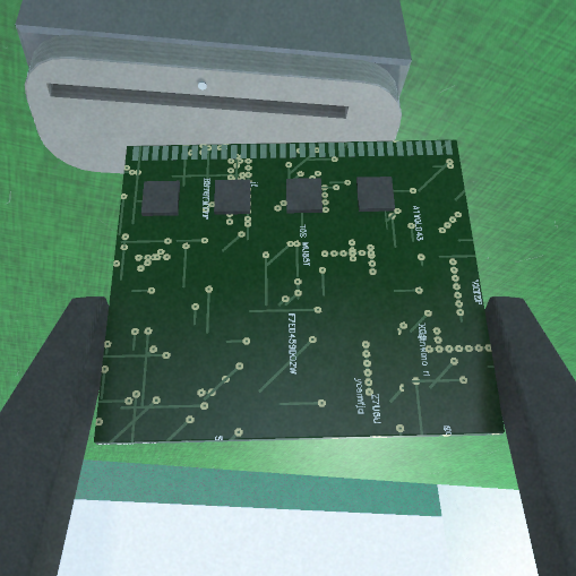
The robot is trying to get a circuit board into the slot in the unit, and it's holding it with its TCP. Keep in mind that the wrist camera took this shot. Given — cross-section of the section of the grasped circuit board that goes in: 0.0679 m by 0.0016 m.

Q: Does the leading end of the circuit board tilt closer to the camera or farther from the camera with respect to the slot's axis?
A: closer
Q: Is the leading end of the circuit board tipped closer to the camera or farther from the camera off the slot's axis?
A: closer
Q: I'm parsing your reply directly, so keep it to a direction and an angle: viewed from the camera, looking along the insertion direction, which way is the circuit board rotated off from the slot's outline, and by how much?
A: counterclockwise 7.3°
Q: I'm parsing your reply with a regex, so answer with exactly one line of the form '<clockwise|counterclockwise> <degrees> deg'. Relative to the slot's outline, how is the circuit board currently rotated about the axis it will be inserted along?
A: counterclockwise 7.3 deg
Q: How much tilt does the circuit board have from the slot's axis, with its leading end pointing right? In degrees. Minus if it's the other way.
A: 0.4
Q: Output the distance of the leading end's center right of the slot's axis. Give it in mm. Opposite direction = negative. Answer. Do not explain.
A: 19.8
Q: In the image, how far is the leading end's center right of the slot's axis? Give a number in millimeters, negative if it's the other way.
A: 19.8
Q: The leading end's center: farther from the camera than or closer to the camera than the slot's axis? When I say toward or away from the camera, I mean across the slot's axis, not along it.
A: closer
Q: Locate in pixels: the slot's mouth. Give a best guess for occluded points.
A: (202, 101)
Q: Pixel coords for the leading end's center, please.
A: (292, 144)
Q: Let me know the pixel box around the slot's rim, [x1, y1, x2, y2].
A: [46, 83, 348, 118]
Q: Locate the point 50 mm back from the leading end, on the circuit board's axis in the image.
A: (298, 372)
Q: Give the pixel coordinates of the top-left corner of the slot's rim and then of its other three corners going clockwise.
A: (46, 83), (348, 106), (345, 118), (50, 96)
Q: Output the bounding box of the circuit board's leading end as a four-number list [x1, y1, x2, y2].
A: [133, 139, 450, 150]
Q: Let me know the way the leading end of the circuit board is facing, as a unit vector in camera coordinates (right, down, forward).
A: [-0.02, -0.92, 0.39]
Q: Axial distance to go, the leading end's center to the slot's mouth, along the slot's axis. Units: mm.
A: 23.2 mm
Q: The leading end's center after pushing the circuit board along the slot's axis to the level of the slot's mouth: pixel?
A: (288, 70)
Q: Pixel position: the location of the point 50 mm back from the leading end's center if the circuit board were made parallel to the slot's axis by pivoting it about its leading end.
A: (302, 360)
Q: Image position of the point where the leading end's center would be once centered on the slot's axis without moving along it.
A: (198, 174)
